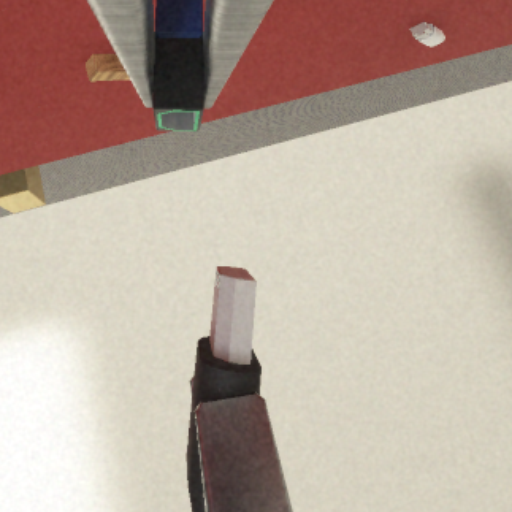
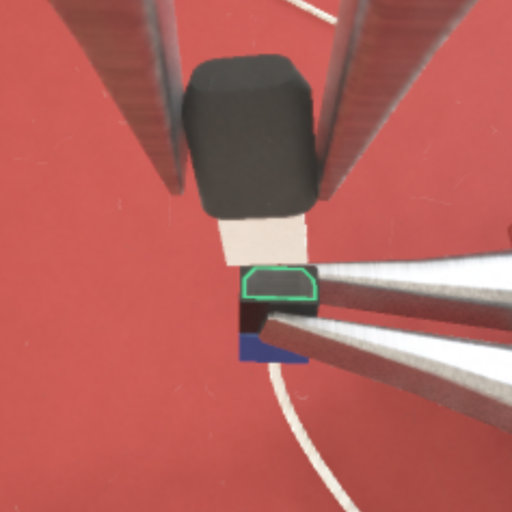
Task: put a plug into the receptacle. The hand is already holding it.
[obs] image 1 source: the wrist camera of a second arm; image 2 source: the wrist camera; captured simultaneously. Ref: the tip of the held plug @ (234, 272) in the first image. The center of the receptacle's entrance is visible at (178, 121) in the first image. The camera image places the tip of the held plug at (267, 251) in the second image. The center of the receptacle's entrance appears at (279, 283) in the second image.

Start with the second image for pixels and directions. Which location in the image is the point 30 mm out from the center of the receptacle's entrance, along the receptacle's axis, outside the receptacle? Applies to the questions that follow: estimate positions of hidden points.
(285, 219)
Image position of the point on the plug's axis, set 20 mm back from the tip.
(258, 189)
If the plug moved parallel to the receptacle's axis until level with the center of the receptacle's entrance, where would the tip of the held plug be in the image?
(262, 328)
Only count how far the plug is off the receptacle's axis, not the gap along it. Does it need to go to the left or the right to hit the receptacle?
right
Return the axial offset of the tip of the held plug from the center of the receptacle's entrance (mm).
37
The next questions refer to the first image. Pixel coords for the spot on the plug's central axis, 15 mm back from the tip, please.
(229, 337)
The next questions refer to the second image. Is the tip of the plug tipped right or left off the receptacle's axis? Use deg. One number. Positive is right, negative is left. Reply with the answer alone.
8
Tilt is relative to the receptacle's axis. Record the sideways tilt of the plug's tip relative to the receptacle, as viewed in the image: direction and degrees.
Right, 8°
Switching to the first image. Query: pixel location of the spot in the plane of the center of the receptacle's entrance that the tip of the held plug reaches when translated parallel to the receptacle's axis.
(230, 126)
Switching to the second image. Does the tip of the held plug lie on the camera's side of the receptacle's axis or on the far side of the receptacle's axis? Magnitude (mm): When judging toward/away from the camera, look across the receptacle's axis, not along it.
15 mm to the camera's side
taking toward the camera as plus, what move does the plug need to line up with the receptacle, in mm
-15 mm
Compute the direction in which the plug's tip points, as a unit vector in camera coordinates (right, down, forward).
[0.16, 0.72, 0.68]
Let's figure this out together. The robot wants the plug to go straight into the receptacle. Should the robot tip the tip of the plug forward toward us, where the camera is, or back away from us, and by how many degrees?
Back away from us, 5 degrees.
